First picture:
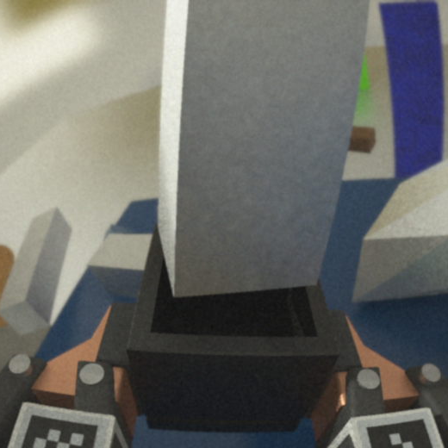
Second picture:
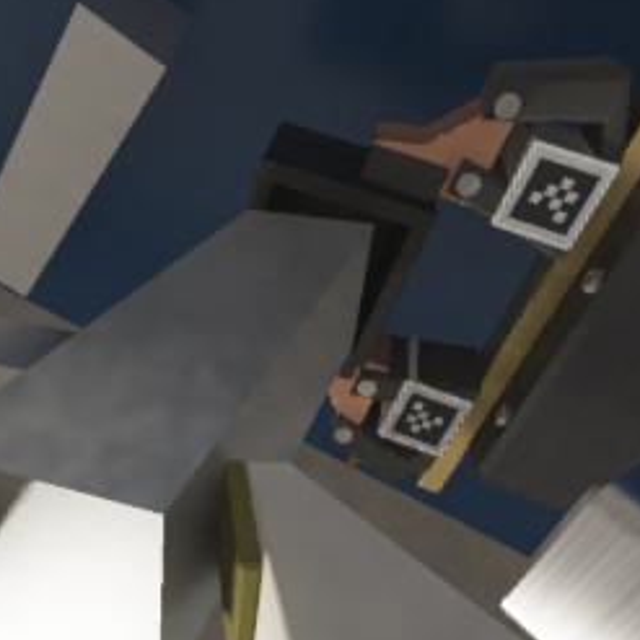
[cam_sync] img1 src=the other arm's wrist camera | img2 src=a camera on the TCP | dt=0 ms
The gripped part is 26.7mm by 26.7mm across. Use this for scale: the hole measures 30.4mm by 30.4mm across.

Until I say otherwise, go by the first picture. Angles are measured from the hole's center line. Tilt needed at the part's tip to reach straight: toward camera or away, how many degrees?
Away, 10°
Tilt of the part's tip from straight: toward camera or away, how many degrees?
Toward, 10°
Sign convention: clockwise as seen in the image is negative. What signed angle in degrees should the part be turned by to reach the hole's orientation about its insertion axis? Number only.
-13
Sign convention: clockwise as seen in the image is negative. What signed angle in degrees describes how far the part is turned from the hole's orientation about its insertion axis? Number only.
13
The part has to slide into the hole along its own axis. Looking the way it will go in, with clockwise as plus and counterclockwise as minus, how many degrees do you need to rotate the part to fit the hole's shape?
+13°
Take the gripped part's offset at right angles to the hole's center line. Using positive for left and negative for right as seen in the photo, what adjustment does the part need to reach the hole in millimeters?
-1.3 mm
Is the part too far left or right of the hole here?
left
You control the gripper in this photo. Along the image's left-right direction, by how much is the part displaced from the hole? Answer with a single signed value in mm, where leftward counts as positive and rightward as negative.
+1.3 mm
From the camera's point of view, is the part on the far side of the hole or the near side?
The far side
